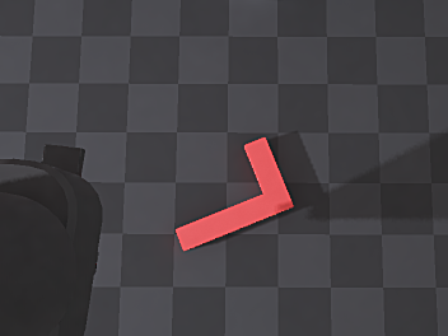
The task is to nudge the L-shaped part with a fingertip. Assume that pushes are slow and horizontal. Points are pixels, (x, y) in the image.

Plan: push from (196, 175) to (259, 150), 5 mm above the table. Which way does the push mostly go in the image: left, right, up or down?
right

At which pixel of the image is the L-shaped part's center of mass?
(244, 201)

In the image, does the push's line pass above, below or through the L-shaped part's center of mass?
Above it

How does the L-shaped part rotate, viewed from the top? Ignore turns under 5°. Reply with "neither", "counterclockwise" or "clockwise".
clockwise
